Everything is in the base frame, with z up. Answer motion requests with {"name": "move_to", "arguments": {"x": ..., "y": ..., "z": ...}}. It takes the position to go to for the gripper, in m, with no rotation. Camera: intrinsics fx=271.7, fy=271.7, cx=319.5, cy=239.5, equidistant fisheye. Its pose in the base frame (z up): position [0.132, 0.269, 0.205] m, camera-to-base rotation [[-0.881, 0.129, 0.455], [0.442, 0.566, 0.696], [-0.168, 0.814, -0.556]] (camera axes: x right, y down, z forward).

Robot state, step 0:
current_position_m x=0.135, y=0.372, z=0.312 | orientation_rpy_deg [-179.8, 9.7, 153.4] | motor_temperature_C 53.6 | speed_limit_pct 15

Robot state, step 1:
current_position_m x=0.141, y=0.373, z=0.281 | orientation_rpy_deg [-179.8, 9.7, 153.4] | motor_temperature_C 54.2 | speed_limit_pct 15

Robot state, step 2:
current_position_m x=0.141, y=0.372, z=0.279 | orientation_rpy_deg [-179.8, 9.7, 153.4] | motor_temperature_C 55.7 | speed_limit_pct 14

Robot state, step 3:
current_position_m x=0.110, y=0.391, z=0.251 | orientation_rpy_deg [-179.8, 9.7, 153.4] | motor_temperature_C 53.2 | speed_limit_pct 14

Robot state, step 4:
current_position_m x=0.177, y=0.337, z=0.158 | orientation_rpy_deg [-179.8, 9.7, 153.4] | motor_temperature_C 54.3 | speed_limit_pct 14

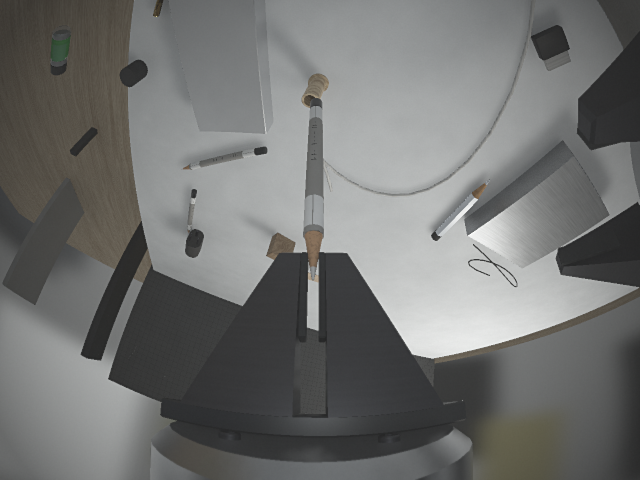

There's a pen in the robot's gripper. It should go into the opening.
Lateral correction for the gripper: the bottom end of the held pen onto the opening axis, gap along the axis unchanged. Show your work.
Now at x=0.177, y=0.337, z=0.158
Move by x=0.009, y=0.003, z=0.000
x: 0.177 + 0.009 = 0.186
y: 0.337 + 0.003 = 0.340
z: 0.158 + 0.000 = 0.158
=> {"name": "move_to", "arguments": {"x": 0.186, "y": 0.340, "z": 0.158}}

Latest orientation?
[-179.8, 9.7, 153.4]

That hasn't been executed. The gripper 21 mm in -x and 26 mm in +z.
{"name": "move_to", "arguments": {"x": 0.156, "y": 0.337, "z": 0.184}}
